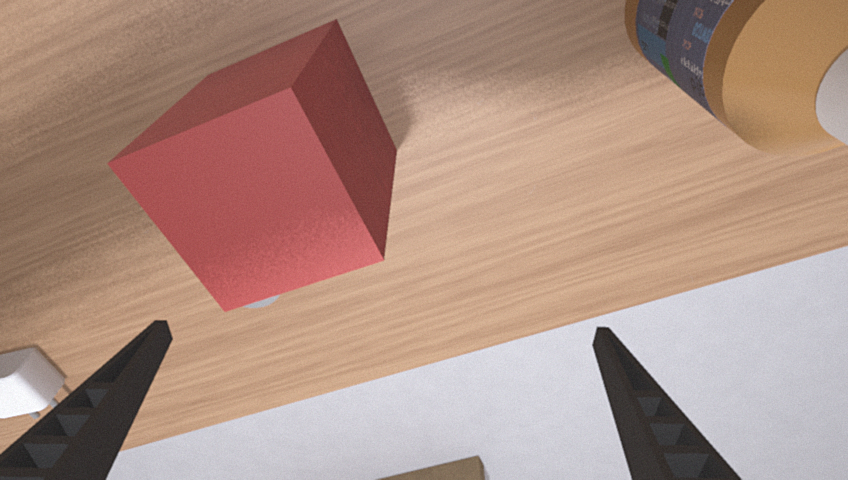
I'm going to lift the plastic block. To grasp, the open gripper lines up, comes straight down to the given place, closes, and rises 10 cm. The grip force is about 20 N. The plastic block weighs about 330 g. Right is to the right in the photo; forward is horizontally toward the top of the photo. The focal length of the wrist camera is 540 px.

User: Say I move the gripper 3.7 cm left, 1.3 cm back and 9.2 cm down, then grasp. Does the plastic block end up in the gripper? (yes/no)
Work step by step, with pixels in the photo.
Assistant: Open fingertips: (177, 194) and (436, 198)
Their height above the table: 4.9 cm
Way in: clear.
The fingers overlap it by 4.0 cm from their tips.
Width at the pads: 7.1 cm
Once gripped, the pads press on it about 10° from head-on.
Weight: about 330 g
Center of mass: (284, 155), 1.7 cm horizontally from the middle of where it's gripped
The pads can hold that.
Answer: yes

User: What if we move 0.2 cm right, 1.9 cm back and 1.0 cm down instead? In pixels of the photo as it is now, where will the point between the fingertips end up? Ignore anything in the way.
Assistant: (395, 357)

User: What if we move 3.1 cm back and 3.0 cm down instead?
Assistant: (393, 340)
